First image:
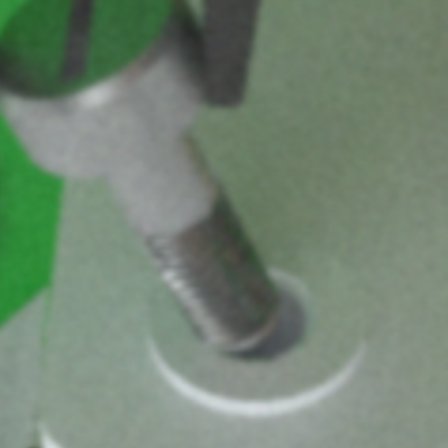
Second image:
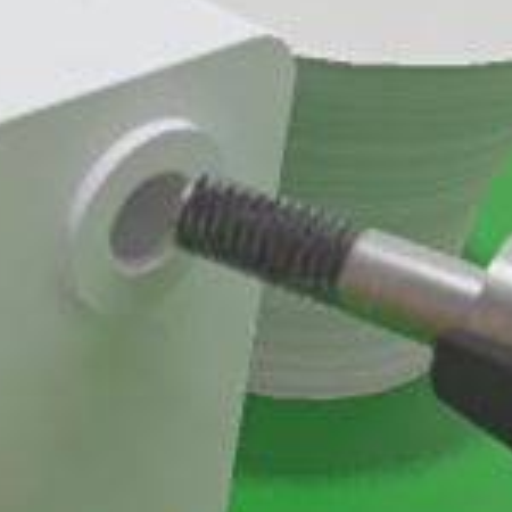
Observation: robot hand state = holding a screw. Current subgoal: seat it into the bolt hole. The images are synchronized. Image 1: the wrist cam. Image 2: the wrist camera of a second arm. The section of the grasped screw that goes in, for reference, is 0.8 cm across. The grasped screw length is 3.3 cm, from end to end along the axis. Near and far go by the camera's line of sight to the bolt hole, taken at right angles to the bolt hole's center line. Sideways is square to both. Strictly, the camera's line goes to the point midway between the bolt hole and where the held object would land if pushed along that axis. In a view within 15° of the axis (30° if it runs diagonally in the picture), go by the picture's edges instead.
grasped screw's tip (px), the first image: [238, 316]
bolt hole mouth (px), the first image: [256, 314]
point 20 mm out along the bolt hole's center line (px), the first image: [257, 152]
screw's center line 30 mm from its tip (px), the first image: [97, 62]
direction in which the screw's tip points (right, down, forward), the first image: [0.42, 0.51, 0.75]
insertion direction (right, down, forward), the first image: [0.11, 0.52, 0.85]
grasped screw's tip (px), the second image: [190, 208]
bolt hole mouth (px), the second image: [151, 222]
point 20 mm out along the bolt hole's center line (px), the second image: [320, 331]
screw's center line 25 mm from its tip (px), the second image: [466, 311]
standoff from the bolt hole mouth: 3 mm
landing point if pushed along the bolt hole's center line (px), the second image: [167, 193]
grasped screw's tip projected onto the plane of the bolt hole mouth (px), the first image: [238, 337]

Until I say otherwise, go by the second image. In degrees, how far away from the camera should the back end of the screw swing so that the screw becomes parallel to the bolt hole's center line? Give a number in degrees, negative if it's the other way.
-15

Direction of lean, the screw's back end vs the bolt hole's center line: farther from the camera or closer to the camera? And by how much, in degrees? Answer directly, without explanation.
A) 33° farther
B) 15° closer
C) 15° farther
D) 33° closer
C

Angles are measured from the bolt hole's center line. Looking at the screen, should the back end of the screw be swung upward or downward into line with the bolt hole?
downward

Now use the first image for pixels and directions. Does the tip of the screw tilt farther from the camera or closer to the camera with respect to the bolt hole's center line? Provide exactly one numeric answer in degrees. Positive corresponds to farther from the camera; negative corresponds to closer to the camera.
-1

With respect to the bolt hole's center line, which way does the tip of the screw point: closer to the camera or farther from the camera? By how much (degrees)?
closer, 1°
